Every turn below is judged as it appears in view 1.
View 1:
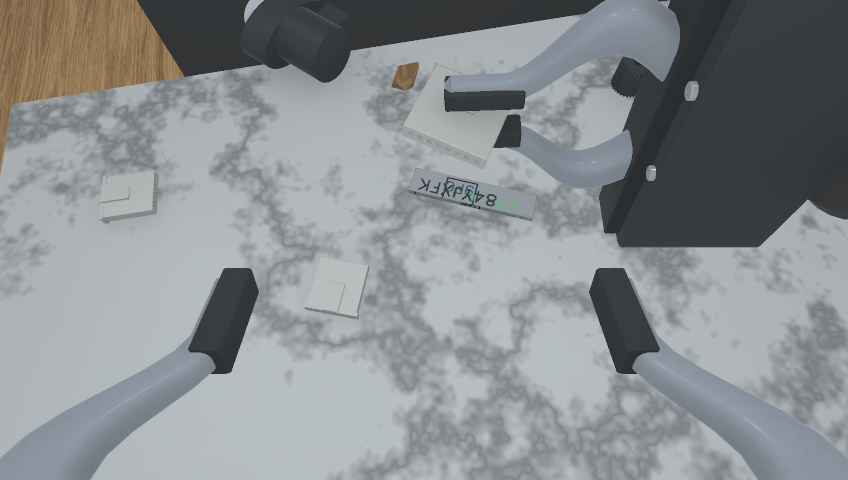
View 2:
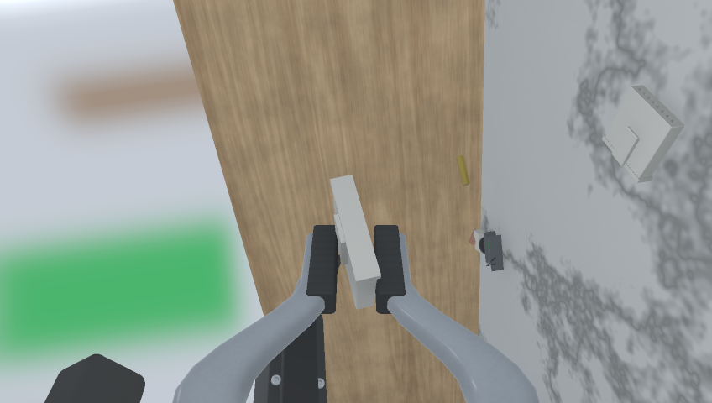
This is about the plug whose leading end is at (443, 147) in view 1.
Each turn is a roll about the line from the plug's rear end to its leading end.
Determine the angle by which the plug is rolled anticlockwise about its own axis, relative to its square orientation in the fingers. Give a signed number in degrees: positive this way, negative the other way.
-13.9

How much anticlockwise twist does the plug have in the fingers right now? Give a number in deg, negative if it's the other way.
-13.9
